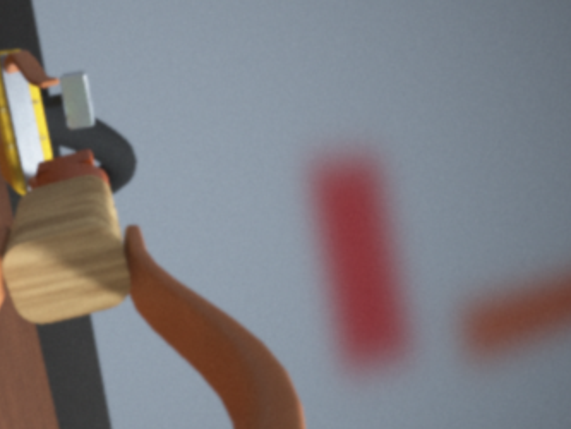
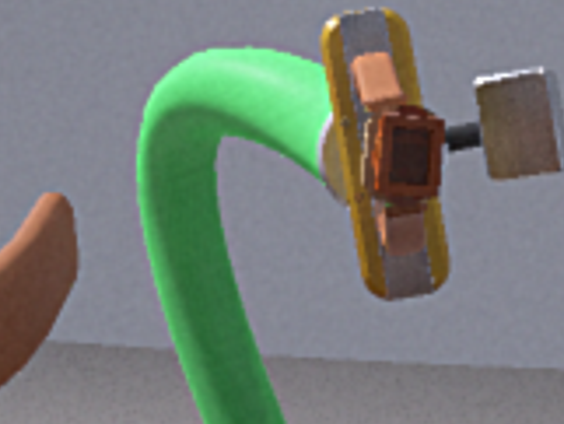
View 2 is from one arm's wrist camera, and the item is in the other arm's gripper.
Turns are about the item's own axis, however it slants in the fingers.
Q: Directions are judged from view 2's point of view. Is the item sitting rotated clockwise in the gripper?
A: yes
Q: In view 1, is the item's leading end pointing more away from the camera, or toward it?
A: away
